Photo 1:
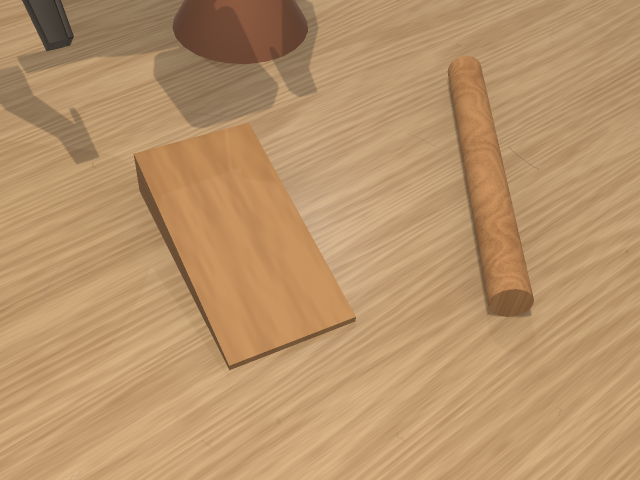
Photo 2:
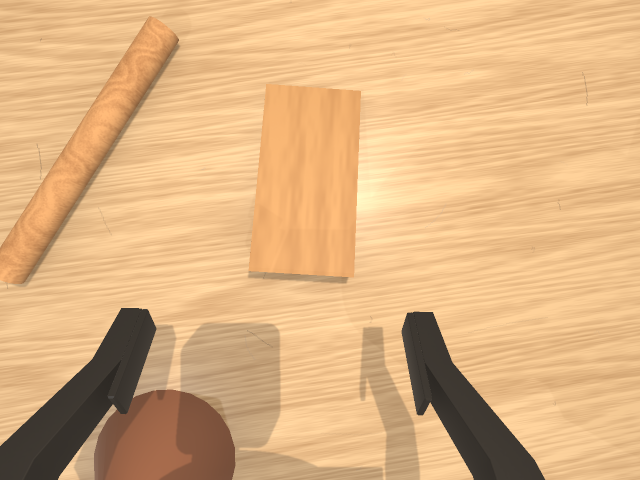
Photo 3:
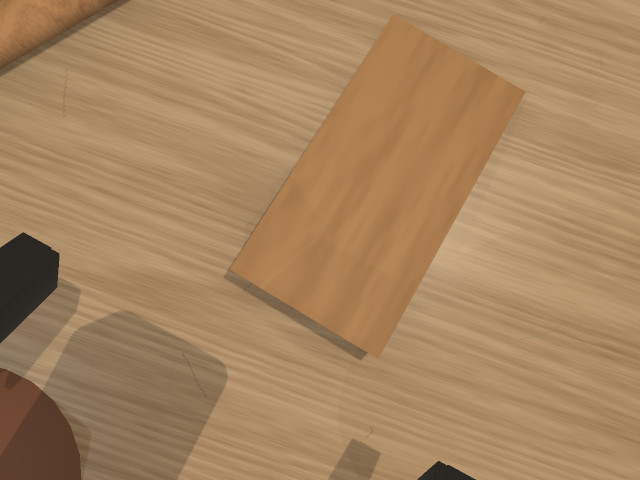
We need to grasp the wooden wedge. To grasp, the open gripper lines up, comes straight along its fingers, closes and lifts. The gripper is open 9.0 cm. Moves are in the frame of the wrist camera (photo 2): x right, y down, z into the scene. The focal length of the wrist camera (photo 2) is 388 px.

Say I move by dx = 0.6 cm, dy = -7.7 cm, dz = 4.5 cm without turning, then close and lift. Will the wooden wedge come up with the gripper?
No.

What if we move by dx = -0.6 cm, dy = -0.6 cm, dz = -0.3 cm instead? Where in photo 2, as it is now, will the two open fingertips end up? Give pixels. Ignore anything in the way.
(130, 303) and (387, 306)

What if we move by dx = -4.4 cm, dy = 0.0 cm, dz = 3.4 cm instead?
(87, 303) and (290, 305)

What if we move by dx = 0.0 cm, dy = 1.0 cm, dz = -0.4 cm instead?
(148, 350) and (406, 353)

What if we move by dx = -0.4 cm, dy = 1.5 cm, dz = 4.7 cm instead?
(188, 329) and (375, 331)

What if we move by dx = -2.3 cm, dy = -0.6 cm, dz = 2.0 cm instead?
(117, 293) and (337, 296)

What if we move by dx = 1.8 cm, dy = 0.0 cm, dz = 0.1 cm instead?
(205, 317) and (452, 320)

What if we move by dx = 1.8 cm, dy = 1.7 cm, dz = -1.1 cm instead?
(194, 375) and (464, 377)

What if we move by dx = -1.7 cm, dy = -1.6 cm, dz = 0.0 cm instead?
(106, 274) and (357, 277)
